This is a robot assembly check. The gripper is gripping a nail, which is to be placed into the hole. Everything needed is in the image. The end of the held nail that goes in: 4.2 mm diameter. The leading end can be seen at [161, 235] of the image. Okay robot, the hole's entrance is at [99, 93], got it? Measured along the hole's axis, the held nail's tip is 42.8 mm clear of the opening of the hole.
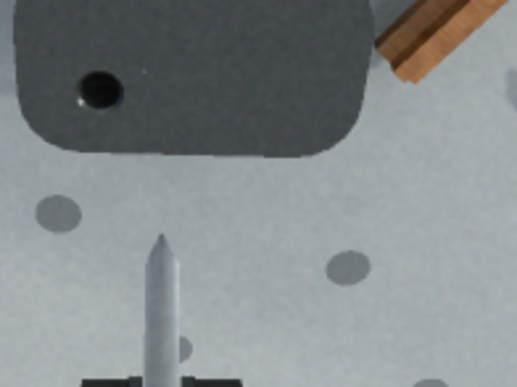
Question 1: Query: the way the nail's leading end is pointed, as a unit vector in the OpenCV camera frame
[0.00, -0.70, 0.72]
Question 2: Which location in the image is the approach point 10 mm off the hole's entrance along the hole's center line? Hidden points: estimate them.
[97, 125]
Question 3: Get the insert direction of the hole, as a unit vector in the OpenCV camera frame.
[0.00, -0.70, 0.72]
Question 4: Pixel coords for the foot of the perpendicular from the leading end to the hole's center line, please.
[87, 253]
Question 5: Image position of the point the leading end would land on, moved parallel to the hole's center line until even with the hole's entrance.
[161, 76]
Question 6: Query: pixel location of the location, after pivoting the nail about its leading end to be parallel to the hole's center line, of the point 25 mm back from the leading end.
[161, 363]
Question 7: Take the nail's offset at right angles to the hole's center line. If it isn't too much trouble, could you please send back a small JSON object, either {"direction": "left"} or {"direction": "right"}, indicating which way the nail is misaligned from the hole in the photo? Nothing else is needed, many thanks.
{"direction": "right"}
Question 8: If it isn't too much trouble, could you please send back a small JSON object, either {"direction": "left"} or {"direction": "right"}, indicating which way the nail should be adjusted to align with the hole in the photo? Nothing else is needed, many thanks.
{"direction": "left"}
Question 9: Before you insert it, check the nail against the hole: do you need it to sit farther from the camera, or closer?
Farther
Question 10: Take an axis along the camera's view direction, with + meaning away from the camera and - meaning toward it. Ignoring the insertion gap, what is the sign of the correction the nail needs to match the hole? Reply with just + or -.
+
